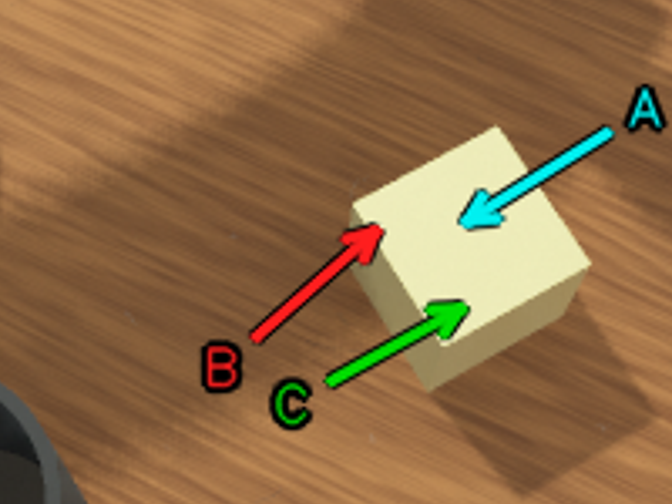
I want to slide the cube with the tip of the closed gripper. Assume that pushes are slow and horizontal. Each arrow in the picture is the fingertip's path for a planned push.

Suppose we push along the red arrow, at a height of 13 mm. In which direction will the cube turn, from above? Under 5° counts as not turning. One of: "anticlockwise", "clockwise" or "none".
clockwise
